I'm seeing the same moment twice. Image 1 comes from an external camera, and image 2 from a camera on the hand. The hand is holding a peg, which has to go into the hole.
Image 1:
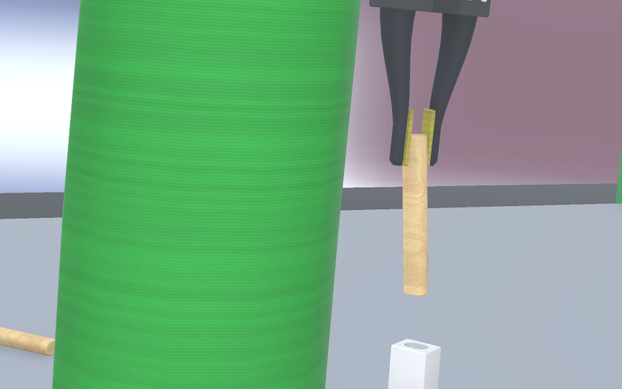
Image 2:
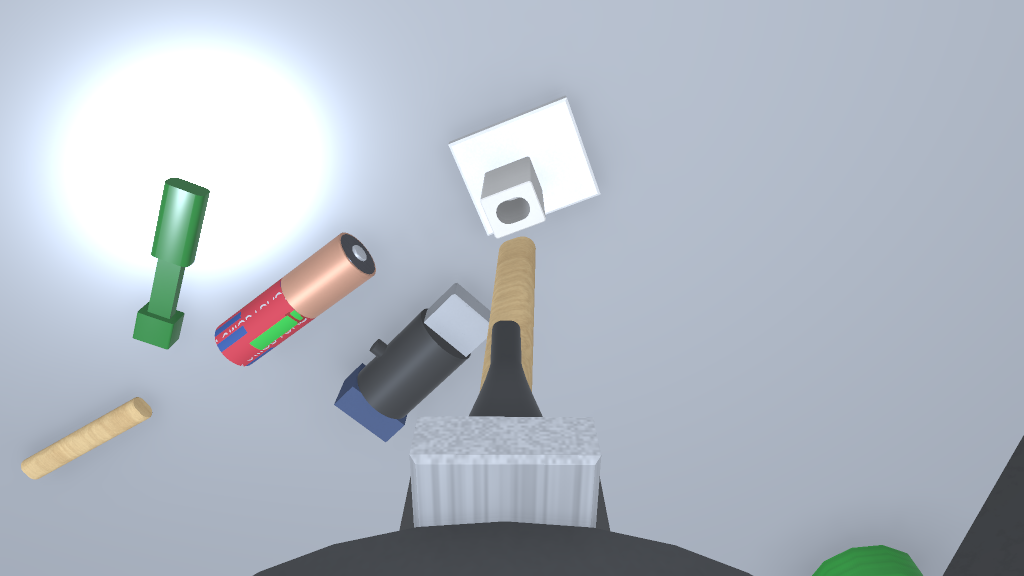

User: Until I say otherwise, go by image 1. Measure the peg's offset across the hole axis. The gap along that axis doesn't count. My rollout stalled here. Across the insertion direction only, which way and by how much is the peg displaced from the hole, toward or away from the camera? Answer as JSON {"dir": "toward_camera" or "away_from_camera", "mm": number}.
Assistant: {"dir": "toward_camera", "mm": 3.6}

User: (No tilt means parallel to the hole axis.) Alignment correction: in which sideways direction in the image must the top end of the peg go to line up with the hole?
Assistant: Right

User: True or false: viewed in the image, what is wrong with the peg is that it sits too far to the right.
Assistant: False
